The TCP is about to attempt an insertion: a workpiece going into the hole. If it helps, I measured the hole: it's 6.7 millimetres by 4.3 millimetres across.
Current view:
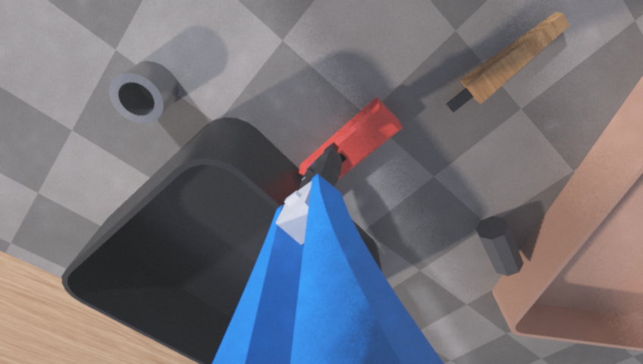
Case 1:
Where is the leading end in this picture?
[331, 148]
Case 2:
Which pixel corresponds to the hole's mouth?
[338, 160]
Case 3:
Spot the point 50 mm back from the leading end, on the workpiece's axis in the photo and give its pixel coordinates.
[303, 221]
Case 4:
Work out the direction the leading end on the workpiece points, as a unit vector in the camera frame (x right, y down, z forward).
[0.20, -0.52, 0.83]
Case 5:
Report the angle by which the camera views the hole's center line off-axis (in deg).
30°
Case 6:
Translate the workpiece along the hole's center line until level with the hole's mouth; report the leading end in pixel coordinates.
[331, 143]
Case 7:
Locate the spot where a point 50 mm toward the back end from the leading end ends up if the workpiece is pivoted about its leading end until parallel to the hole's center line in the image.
[334, 226]
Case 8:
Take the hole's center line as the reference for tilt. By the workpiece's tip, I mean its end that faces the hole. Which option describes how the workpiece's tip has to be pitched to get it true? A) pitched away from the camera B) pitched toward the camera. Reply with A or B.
B
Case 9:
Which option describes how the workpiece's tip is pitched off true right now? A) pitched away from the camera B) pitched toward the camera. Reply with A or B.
A
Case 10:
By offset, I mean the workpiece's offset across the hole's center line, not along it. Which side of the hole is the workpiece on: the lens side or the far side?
the lens side
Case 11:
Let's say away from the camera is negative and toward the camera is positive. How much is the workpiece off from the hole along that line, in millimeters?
+8.6 mm
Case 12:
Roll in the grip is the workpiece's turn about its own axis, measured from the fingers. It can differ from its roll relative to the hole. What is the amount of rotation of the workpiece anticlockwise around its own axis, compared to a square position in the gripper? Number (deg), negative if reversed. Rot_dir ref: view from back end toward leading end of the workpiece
-3
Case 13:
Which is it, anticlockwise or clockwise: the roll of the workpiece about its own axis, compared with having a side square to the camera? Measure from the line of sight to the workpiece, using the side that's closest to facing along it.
Clockwise
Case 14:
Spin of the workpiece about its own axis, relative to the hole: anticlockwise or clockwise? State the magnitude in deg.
Clockwise, 1°
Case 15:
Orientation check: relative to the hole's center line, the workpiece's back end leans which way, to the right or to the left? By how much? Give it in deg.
Left, 11°
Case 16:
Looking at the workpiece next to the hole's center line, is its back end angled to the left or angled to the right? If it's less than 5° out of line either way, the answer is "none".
Left
